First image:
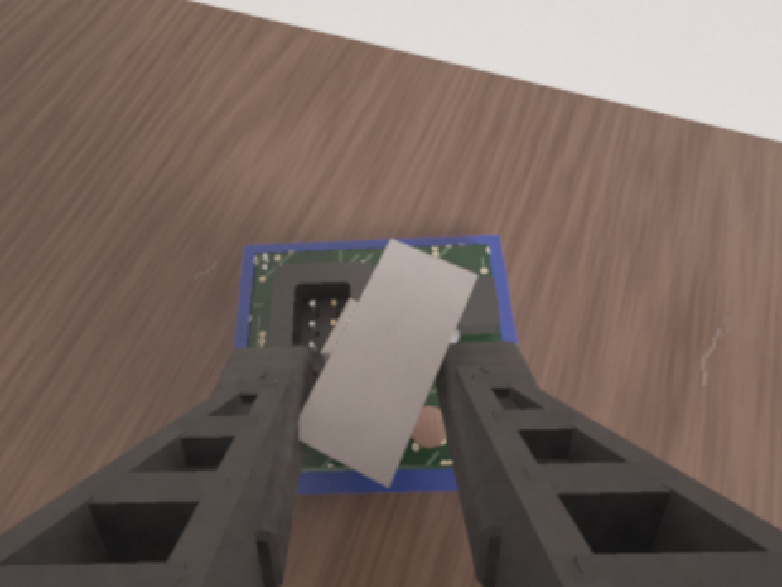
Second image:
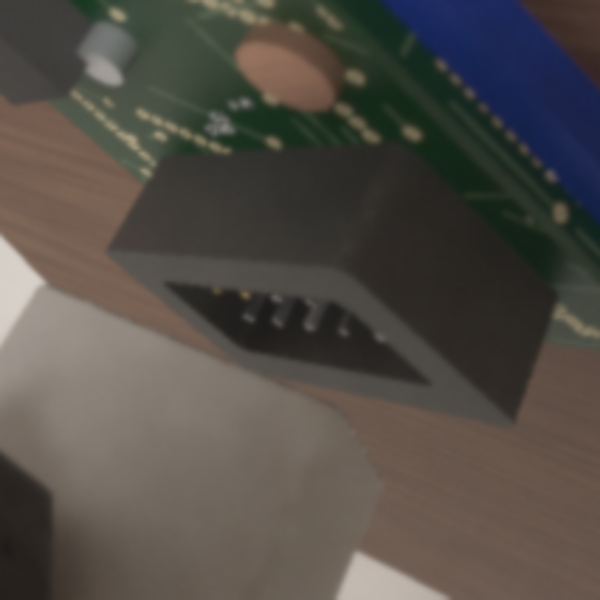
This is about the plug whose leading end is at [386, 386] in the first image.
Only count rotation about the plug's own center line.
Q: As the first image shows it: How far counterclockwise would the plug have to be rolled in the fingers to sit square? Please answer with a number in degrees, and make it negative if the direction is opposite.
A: +27
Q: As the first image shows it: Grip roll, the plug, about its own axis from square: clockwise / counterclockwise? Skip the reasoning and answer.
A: clockwise
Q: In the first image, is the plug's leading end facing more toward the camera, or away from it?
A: away
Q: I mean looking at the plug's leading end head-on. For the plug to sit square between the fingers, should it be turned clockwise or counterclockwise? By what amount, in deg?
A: clockwise, 27°
